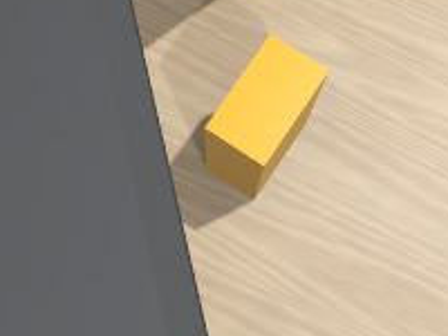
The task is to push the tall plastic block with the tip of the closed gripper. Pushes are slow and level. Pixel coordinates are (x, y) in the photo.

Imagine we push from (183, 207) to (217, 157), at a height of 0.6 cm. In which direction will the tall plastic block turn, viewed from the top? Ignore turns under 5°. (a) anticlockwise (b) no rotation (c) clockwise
c
